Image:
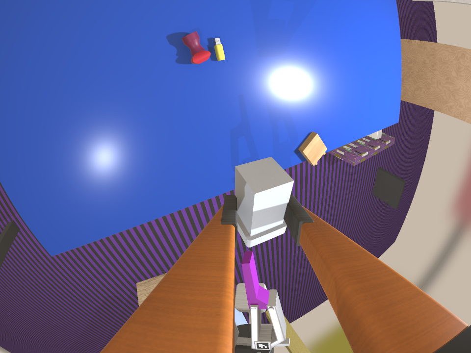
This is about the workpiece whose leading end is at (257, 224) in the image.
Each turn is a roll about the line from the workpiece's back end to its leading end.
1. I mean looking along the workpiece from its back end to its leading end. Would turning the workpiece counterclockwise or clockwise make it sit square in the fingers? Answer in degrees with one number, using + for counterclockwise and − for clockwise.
-24
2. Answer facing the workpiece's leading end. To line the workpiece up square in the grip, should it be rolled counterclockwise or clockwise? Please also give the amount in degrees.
Counterclockwise, 24°
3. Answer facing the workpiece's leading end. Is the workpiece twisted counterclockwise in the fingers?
No
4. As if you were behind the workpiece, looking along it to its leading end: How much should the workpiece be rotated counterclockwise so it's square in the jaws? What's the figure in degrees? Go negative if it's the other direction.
-24
